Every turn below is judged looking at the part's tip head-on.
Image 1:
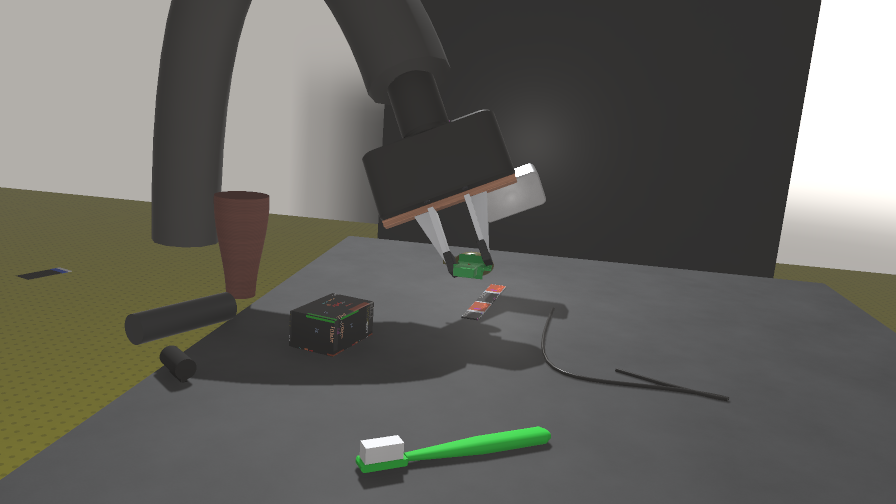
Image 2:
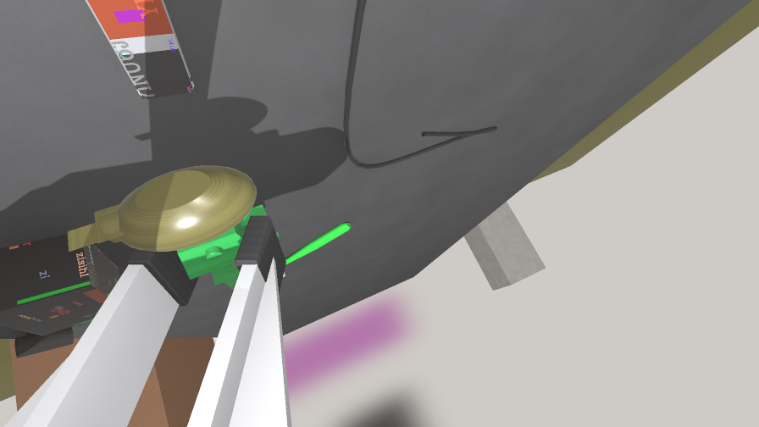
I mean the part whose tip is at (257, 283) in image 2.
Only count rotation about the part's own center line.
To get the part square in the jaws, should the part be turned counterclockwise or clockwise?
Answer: Counterclockwise
